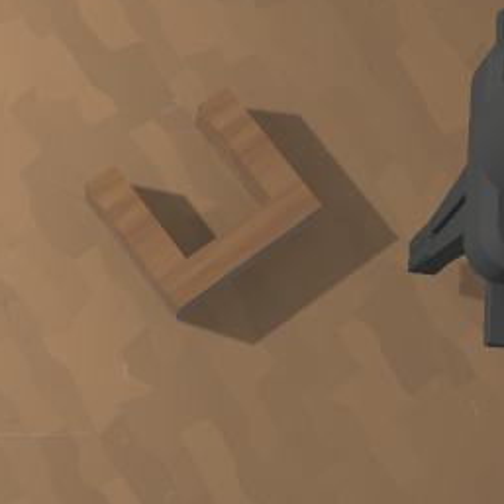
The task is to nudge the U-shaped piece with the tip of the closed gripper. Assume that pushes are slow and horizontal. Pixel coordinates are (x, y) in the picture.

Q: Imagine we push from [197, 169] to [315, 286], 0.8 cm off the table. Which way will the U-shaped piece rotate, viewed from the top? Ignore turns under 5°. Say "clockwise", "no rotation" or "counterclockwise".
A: clockwise
